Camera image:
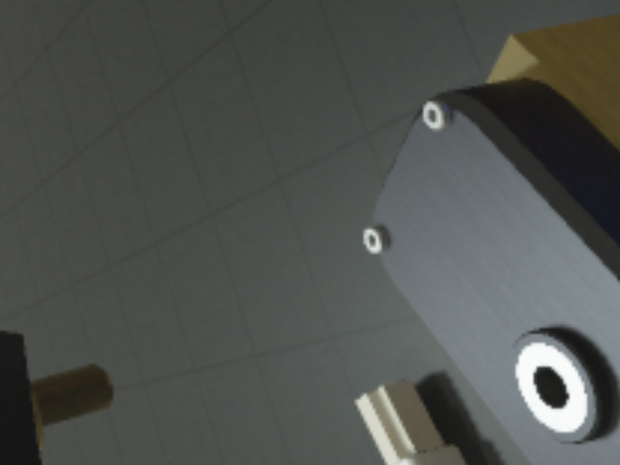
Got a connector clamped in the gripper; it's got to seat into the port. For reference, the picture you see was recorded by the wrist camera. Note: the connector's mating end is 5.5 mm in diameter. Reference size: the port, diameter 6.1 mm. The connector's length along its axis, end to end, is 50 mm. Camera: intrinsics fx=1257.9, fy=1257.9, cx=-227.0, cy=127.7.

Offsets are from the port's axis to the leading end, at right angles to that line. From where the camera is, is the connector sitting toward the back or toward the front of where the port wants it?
front

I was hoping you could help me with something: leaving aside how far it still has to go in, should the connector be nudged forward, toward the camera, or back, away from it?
back

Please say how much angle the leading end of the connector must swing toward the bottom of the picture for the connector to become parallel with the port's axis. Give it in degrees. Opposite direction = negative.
3

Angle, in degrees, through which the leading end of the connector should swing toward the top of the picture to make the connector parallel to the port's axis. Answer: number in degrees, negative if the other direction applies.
-3

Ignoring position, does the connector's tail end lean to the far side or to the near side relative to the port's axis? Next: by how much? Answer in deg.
Near side, 2°
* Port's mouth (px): (551, 387)
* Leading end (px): (105, 384)
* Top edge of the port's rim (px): (542, 364)
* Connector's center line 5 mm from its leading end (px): (68, 394)
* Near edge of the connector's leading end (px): (111, 381)
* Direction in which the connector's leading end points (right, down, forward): [0.95, -0.22, 0.20]
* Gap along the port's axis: 6.3 cm
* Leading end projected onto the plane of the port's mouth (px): (556, 281)
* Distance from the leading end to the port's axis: 1.5 cm
